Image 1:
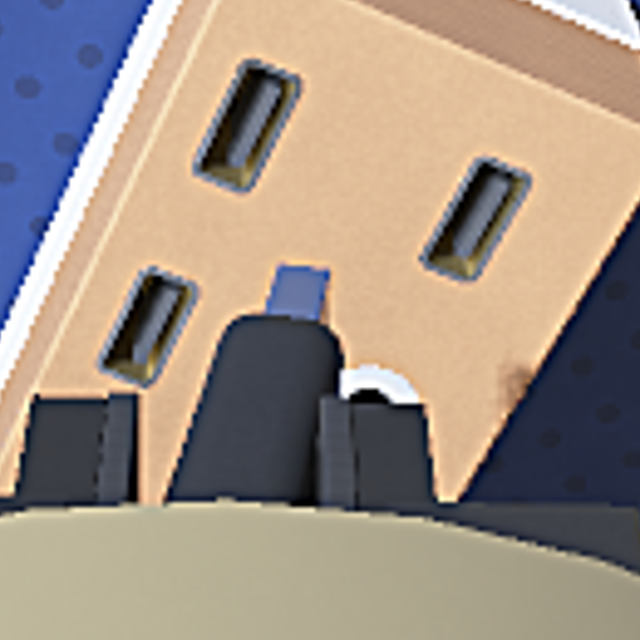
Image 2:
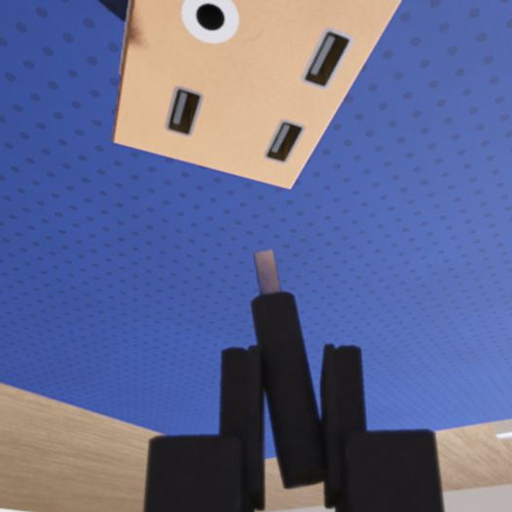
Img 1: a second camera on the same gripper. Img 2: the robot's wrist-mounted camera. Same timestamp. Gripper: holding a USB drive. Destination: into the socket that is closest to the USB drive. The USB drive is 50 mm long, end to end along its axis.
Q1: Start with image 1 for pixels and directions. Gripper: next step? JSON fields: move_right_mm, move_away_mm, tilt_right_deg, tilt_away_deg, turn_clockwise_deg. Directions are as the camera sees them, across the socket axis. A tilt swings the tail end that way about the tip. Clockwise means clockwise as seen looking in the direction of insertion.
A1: {"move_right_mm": -4.9, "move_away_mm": -0.7, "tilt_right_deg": 9, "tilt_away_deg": 0, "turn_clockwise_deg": 22}
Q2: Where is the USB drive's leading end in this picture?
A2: (302, 327)
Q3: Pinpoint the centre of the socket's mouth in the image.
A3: (246, 127)
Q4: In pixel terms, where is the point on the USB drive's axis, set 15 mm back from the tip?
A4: (274, 428)
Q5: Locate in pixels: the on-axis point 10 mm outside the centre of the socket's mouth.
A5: (245, 173)
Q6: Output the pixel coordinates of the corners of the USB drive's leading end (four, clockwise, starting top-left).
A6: (277, 261), (332, 267), (325, 391), (272, 385)
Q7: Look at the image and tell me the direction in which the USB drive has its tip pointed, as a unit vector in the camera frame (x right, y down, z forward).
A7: [0.10, -0.50, 0.86]
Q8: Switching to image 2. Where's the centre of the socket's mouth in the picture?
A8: (283, 142)
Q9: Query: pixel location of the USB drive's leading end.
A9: (264, 265)
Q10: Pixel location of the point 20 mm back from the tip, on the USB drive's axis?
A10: (279, 343)
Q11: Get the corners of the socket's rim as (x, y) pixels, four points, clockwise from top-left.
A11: (283, 121), (303, 127), (284, 161), (265, 156)
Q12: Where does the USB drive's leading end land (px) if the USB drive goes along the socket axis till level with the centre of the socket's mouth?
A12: (264, 141)
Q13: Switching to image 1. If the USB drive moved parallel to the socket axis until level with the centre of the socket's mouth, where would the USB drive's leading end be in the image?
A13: (296, 133)
